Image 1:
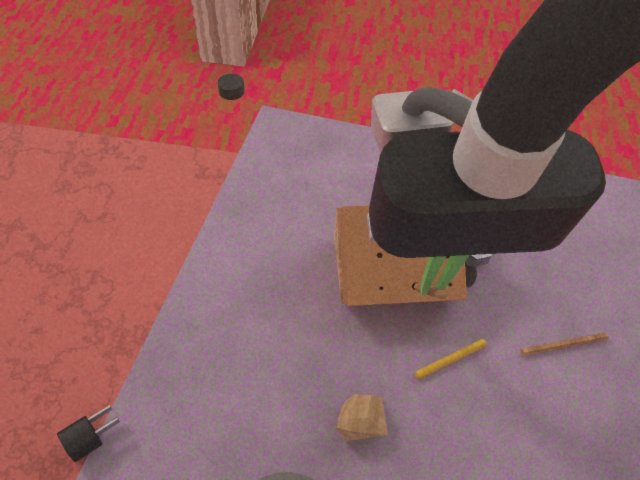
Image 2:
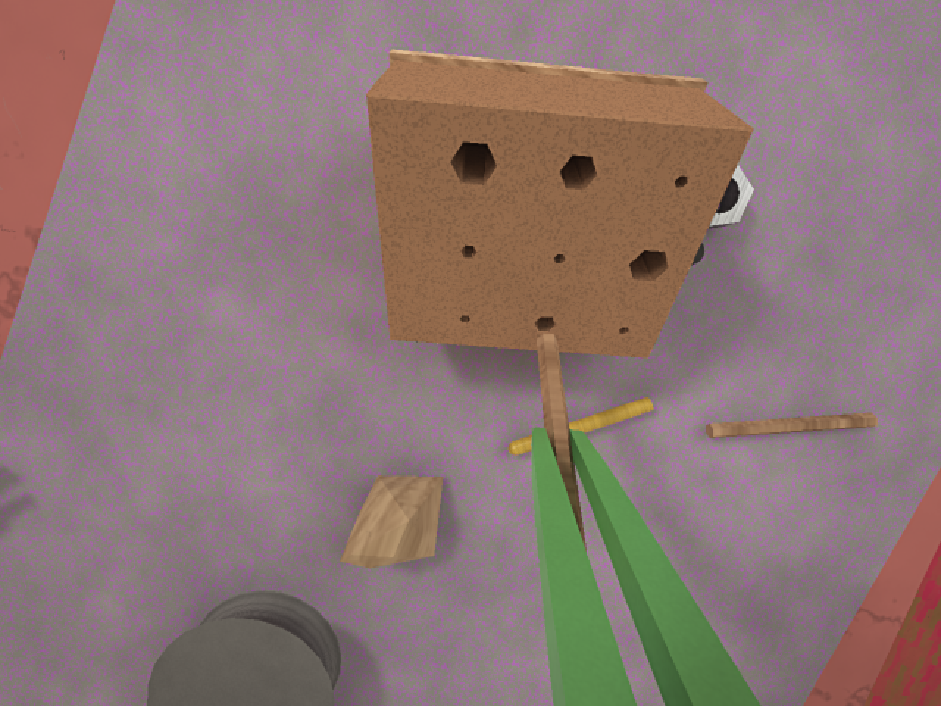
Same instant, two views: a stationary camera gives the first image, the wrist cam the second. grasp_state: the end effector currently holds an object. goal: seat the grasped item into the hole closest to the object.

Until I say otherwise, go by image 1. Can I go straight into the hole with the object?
Yes. It's lined up and straight, so slide it straight in.
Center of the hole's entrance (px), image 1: x=415, y=286
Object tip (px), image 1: x=418, y=287
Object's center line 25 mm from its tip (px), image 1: x=425, y=289
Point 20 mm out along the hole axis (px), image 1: x=421, y=287
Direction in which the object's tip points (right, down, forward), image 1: [-0.06, 0.01, 1.00]
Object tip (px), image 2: x=546, y=340
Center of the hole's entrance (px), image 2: x=545, y=324
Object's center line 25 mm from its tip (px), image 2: x=552, y=393
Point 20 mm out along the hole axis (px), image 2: x=549, y=362
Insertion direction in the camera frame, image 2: [0.02, -0.69, 0.73]
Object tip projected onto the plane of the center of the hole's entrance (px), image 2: x=544, y=325
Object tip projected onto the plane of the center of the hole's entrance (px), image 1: x=415, y=286
